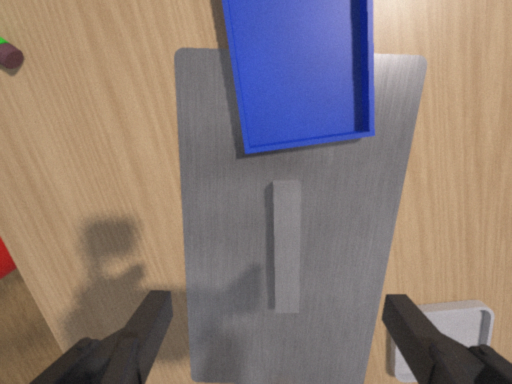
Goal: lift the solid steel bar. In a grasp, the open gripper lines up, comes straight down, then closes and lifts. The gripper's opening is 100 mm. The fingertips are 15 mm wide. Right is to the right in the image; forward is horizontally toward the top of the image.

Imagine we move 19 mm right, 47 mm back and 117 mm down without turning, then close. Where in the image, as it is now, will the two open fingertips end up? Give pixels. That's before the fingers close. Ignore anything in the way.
(235, 259) and (342, 261)

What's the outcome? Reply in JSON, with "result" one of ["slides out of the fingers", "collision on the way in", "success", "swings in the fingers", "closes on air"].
{"result": "closes on air"}
